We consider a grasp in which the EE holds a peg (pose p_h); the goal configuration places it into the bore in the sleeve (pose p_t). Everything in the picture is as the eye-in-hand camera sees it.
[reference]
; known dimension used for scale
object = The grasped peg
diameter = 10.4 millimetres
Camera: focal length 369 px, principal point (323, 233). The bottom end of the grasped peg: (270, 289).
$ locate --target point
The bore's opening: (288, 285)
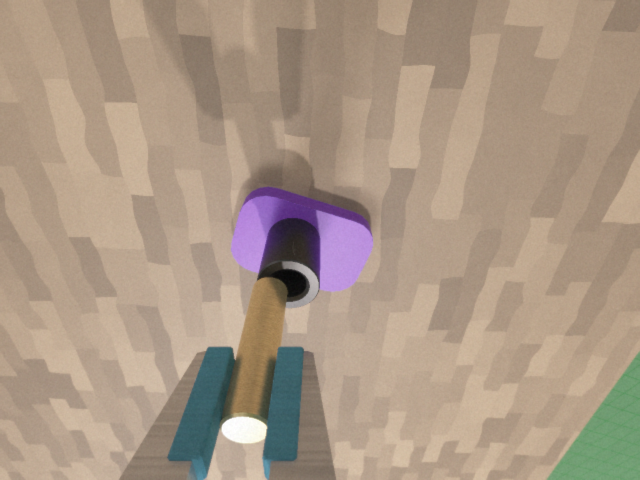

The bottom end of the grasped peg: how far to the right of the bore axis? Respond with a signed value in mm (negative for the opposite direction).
-5.1

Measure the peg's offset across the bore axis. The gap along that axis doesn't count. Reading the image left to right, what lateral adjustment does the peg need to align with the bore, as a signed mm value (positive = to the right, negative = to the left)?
+5.1 mm

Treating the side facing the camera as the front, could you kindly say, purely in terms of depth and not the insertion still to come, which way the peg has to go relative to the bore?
Toward the front

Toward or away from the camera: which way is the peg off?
Away from the camera

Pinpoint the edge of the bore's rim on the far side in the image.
(286, 299)

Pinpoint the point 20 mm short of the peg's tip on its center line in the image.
(260, 342)

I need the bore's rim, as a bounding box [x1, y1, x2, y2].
[270, 271, 306, 299]

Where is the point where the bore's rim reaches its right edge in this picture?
(306, 288)

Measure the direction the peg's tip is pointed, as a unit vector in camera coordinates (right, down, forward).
[0.00, -0.53, 0.85]

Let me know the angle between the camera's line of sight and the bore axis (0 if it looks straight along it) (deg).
41 degrees

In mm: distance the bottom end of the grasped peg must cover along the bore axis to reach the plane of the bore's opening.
1.3 mm

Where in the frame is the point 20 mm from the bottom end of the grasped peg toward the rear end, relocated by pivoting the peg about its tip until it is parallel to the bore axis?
(260, 342)

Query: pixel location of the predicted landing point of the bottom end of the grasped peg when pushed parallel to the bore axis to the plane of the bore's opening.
(270, 286)
